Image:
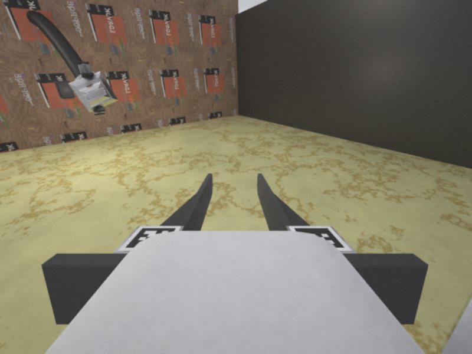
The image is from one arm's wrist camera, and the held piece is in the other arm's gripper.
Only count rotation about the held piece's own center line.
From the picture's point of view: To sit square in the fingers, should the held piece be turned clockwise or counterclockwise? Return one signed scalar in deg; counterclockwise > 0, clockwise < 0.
-18
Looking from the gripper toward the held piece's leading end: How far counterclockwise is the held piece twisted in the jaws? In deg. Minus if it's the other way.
-18
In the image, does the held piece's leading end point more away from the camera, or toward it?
Toward
